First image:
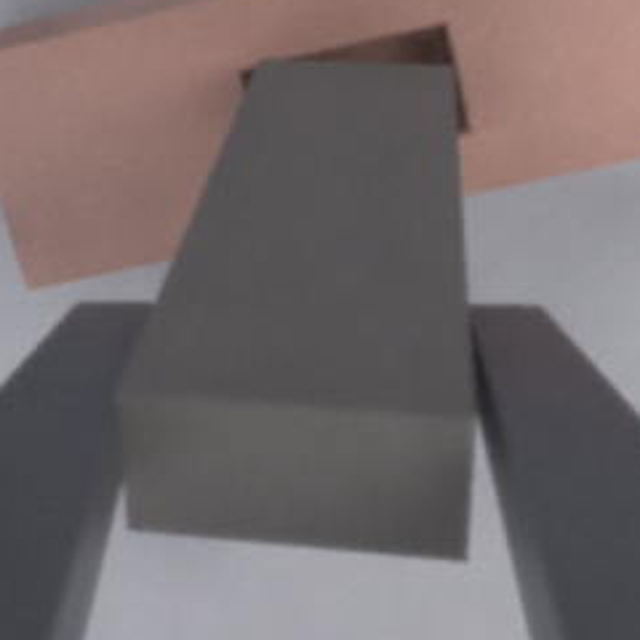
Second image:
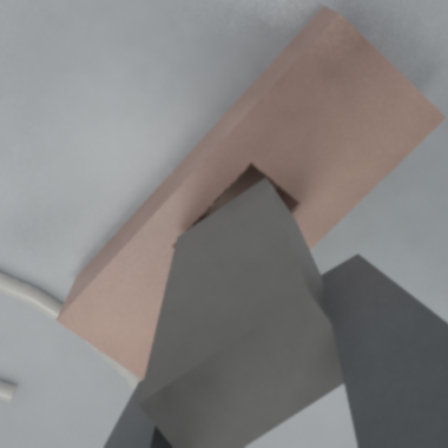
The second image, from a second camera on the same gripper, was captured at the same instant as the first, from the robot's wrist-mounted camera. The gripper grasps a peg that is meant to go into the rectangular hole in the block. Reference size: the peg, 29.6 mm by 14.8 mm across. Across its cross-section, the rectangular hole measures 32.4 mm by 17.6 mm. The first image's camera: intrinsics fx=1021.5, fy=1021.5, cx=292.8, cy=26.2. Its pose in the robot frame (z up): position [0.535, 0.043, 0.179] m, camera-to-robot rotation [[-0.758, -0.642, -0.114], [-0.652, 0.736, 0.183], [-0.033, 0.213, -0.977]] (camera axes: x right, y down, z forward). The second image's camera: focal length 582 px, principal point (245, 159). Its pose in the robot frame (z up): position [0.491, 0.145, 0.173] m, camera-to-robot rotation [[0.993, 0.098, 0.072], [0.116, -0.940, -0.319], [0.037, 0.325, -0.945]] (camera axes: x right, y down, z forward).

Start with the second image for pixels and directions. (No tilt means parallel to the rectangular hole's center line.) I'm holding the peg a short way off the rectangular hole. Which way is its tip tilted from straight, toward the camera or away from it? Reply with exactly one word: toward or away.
away
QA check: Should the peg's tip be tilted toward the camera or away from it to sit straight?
The tip should be tilted 8.6° toward the camera.
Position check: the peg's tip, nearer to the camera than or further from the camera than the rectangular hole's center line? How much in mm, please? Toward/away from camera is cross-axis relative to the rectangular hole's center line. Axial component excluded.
0 mm
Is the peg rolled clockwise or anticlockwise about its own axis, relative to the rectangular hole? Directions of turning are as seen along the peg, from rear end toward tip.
Clockwise
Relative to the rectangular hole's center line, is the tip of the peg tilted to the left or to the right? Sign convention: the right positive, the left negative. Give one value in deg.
-0.7
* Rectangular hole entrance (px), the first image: (355, 101)
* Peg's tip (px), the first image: (354, 106)
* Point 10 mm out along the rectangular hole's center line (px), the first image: (357, 121)
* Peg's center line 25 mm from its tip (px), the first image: (342, 182)
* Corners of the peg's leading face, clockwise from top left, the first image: (259, 58), (453, 65), (449, 154), (261, 145)
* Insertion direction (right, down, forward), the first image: [0.03, -0.21, 0.98]
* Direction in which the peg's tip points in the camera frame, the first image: [0.12, -0.33, 0.94]
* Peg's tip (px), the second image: (236, 228)
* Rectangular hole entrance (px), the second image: (235, 225)
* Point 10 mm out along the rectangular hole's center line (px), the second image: (236, 242)
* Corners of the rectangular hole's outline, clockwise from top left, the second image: (251, 164), (298, 204), (221, 282), (174, 246)
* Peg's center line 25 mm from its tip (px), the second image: (239, 260)
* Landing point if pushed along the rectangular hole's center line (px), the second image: (236, 225)
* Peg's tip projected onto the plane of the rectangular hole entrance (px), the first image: (354, 102)
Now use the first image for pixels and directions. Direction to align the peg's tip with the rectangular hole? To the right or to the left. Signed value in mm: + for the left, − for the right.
0
